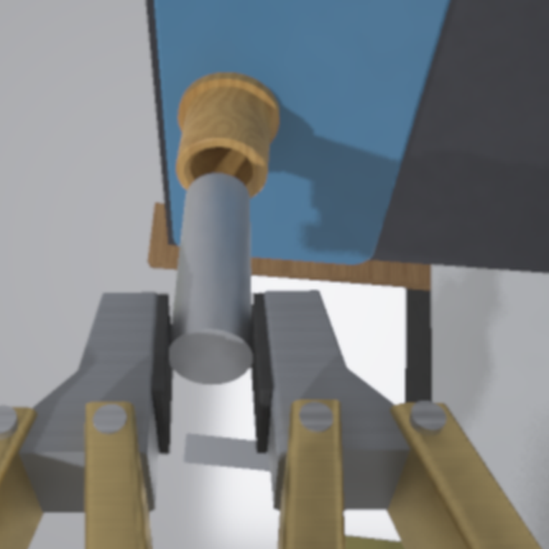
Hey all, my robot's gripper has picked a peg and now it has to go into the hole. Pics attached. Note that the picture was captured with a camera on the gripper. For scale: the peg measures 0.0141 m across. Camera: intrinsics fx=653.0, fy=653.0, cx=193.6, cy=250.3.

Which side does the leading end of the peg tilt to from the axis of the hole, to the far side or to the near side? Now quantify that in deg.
Far side, 12 degrees
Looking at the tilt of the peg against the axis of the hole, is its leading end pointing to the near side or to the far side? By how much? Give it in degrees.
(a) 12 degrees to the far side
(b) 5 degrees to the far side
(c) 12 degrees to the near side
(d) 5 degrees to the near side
a
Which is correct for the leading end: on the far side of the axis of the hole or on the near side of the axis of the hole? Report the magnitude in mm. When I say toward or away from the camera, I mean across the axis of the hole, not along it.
Near side, 1.0 mm
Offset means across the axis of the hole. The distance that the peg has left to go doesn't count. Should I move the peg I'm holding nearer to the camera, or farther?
I should move it farther.
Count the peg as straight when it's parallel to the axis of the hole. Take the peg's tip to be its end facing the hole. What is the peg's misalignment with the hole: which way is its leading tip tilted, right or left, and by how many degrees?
Left, 3 degrees
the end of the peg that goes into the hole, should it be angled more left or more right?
right
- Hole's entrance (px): [221, 174]
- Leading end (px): [217, 200]
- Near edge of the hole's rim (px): [224, 150]
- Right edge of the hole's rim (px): [252, 178]
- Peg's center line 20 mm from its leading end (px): [214, 259]
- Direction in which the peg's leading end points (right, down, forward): [0.05, -0.64, 0.76]
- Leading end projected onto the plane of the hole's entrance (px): [221, 171]
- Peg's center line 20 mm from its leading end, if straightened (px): [207, 273]
